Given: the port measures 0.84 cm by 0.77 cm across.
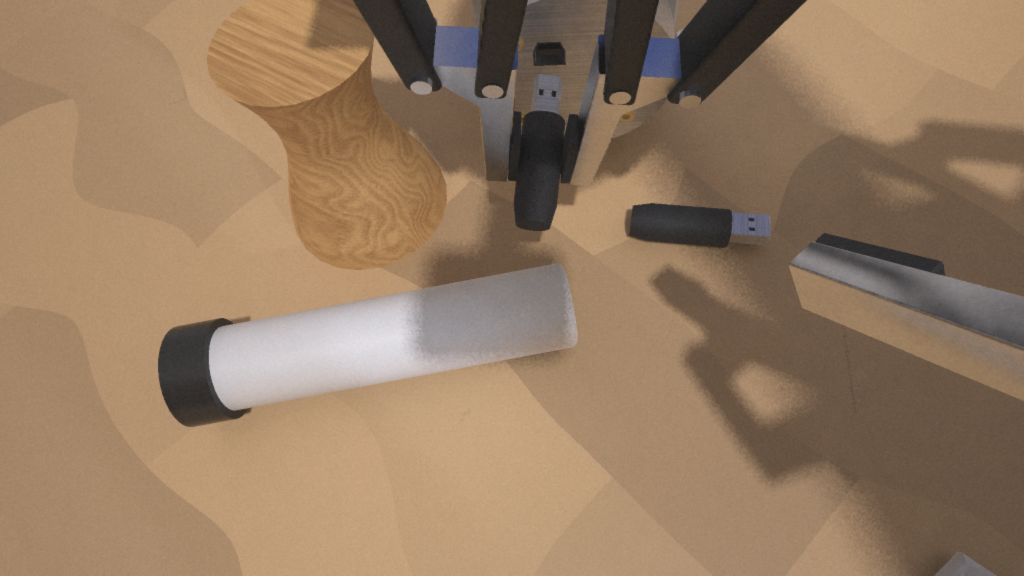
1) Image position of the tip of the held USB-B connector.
(548, 80)

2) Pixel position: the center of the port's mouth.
(549, 54)

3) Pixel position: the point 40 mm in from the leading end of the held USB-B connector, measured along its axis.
(533, 215)

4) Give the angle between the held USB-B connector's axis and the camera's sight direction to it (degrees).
61.4°

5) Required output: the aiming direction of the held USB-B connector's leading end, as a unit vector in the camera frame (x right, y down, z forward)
[0.11, -0.98, 0.19]

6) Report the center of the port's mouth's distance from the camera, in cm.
20.0 cm

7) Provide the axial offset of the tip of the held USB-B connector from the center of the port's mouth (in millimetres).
10.3 mm

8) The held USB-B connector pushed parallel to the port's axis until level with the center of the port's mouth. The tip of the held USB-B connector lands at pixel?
(548, 54)

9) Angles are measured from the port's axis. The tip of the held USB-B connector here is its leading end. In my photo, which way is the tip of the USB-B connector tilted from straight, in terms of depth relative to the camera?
Toward the camera

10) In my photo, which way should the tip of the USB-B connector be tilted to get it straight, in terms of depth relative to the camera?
Away from the camera

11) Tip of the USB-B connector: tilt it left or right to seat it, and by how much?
Left by 4.7°

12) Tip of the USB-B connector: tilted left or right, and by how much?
Right by 4.7°

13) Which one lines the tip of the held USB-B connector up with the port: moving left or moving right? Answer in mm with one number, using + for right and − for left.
0.1
